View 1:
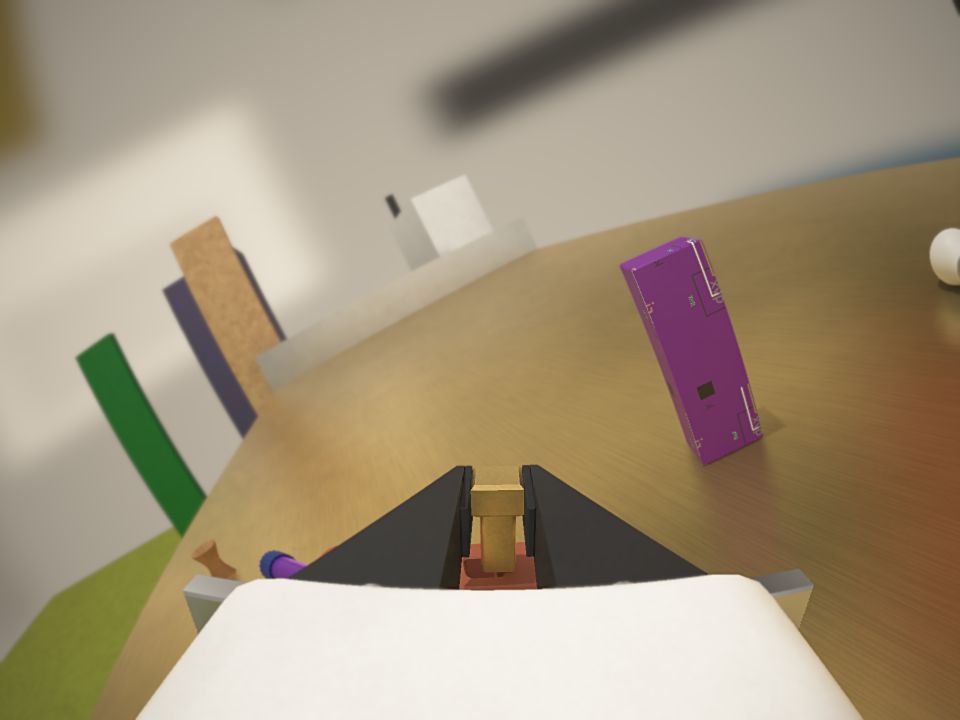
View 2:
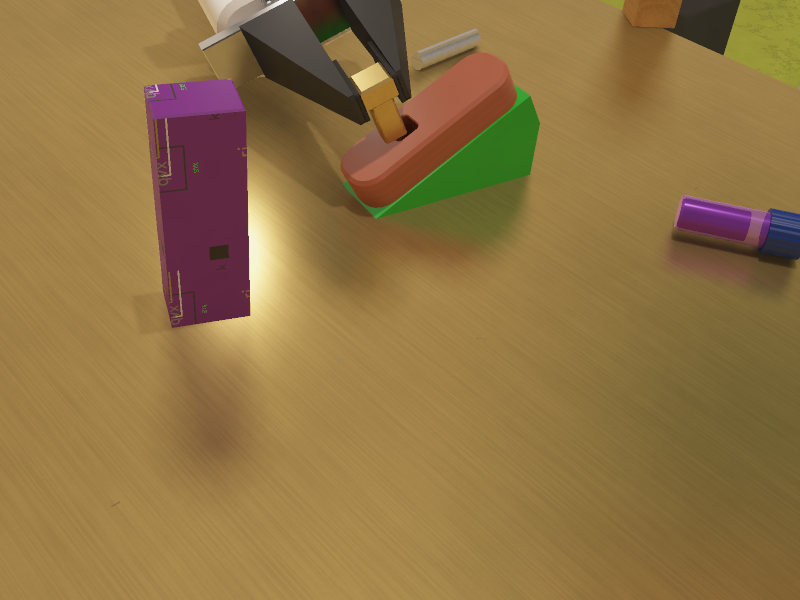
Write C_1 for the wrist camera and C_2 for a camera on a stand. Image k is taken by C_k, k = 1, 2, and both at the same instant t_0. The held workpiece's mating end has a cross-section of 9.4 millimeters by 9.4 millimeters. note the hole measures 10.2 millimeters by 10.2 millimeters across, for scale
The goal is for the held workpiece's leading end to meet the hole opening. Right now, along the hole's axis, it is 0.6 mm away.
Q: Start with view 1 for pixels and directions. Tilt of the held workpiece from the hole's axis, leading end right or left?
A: right
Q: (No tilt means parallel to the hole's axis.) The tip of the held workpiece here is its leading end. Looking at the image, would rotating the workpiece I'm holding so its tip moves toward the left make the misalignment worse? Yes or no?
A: No
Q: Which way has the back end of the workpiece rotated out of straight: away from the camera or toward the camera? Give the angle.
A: Toward the camera, 3°
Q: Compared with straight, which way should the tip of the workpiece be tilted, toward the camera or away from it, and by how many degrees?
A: Toward the camera, 3°
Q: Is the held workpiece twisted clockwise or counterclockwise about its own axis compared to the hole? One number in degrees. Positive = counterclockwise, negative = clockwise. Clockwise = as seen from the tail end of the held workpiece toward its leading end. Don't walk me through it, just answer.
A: -10
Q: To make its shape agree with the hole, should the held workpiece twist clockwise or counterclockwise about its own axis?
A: counterclockwise
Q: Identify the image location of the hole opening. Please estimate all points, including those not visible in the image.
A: (483, 566)
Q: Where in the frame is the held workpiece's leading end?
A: (498, 564)
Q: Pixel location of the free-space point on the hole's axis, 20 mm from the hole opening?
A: (487, 503)
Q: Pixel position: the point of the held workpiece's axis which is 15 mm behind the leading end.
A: (497, 519)
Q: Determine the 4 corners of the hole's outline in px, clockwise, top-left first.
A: (463, 557), (498, 556), (504, 576), (467, 577)
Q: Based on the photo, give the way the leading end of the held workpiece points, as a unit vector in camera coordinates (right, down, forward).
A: [0.03, 0.98, 0.22]
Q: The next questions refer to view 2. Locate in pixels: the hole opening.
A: (402, 127)
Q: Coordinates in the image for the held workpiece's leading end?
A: (393, 133)
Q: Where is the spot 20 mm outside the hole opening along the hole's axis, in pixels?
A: (383, 91)
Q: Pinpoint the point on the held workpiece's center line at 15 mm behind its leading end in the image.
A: (381, 104)
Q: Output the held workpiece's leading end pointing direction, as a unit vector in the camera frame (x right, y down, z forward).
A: [0.30, 0.60, 0.74]
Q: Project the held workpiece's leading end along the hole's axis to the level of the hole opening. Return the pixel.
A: (393, 134)
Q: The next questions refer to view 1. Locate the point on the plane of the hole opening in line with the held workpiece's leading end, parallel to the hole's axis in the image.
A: (498, 566)
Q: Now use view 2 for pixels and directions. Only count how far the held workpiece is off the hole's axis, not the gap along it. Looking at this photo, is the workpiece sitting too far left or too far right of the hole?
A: It's sitting too far left.
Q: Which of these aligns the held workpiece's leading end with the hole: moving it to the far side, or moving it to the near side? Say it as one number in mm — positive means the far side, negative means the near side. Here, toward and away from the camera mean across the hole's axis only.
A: 1
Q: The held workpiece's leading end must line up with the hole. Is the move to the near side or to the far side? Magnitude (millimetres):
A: 1 mm to the far side
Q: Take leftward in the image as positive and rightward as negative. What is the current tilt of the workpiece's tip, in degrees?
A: 4°
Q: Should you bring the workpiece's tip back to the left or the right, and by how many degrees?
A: The right, 4°
